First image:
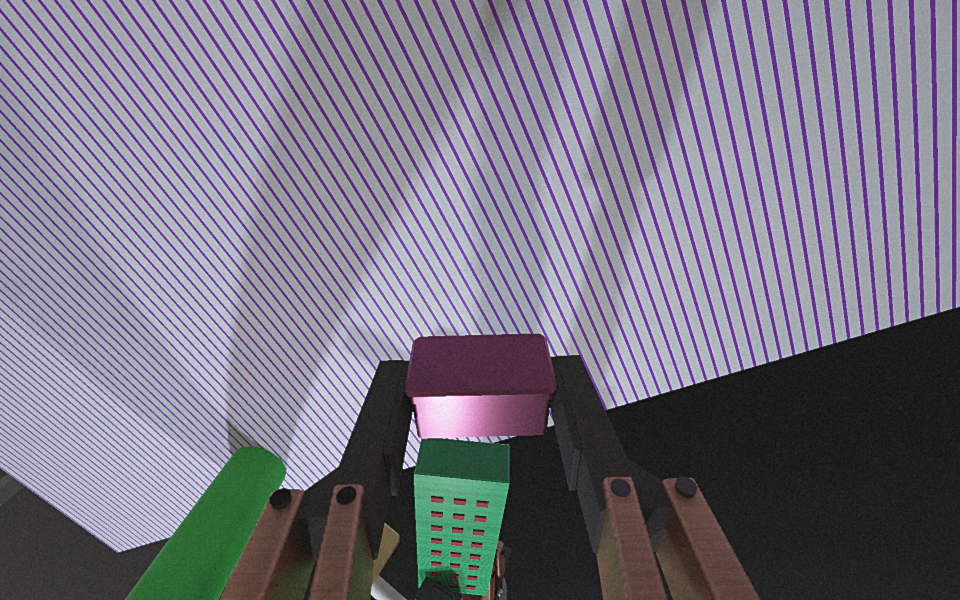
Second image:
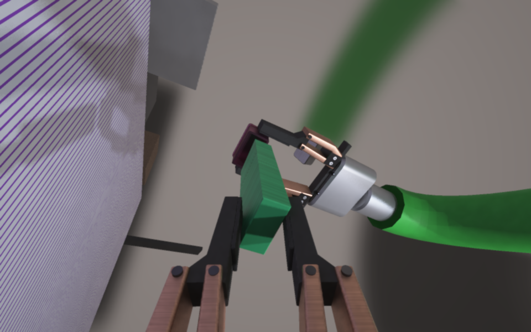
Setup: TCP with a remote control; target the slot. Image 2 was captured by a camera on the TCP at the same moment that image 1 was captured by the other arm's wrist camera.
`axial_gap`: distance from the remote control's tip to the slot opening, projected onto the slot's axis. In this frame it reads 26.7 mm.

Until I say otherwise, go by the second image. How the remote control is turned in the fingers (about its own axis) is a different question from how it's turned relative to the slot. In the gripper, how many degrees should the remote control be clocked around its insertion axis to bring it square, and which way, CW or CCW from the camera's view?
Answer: 24° CCW

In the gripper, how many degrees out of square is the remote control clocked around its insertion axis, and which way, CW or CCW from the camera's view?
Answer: 24° CW

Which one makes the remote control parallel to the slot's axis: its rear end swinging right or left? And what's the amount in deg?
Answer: left, 3 degrees

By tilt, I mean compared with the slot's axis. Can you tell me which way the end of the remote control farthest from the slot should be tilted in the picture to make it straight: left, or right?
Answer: Left

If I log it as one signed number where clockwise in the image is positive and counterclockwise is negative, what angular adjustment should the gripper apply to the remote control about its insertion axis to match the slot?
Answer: 5°

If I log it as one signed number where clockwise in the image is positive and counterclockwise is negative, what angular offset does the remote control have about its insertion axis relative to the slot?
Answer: -5°

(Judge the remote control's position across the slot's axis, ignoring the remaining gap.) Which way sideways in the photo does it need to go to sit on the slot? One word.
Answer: left

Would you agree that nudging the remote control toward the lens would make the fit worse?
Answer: Yes

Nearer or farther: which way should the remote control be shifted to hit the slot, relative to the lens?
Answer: Farther

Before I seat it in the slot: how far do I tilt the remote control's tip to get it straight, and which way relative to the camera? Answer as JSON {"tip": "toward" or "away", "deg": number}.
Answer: {"tip": "toward", "deg": 4}

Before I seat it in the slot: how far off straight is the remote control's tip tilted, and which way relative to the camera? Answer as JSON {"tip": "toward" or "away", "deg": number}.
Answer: {"tip": "away", "deg": 4}
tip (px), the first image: (463, 457)
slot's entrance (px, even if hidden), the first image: (481, 407)
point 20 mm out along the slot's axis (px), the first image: (482, 439)
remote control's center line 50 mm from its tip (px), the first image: (458, 520)
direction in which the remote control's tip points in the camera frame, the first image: [0.07, -0.81, -0.58]
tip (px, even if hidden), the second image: (255, 158)
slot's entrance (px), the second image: (250, 152)
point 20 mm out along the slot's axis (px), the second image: (249, 159)
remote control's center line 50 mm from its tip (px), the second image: (258, 180)
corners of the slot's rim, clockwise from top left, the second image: (250, 132), (267, 141), (250, 170), (233, 162)
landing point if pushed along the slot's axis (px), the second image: (256, 148)
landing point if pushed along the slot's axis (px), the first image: (460, 415)
